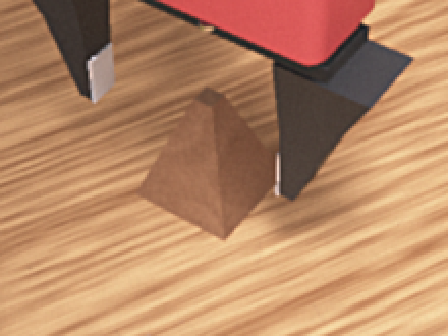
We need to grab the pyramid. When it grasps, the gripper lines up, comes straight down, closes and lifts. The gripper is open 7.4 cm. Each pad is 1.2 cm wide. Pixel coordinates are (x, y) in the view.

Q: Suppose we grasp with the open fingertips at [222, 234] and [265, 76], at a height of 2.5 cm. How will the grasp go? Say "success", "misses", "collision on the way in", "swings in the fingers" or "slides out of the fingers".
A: slides out of the fingers
